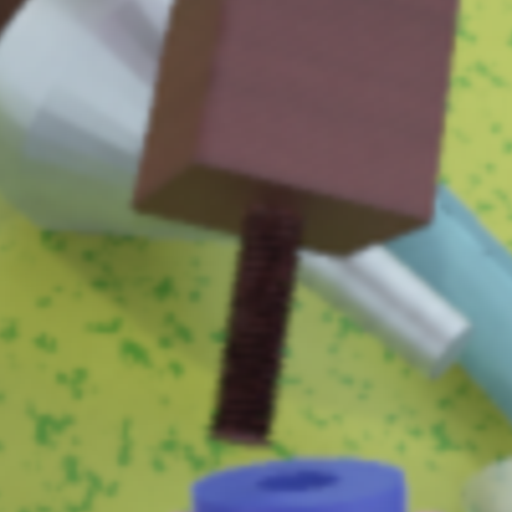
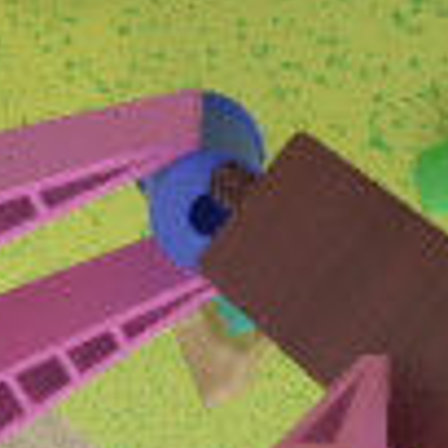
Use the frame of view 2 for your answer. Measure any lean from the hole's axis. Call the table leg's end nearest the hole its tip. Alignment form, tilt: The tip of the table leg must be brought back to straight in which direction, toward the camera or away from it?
The tip must be brought back 9° away from the camera.

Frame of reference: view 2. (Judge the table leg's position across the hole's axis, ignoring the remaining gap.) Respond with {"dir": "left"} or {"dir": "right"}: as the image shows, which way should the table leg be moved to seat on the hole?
{"dir": "left"}

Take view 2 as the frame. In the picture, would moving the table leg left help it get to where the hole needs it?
Yes

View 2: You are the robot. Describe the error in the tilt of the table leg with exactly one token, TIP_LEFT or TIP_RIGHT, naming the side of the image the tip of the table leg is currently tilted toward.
TIP_LEFT

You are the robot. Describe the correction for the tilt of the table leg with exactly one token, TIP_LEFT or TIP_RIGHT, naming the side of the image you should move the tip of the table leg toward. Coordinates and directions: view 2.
TIP_RIGHT

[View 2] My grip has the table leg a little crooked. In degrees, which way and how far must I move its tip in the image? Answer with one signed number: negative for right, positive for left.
-19°

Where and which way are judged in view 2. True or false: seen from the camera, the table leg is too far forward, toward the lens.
True

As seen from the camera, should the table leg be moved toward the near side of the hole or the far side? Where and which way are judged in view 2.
far
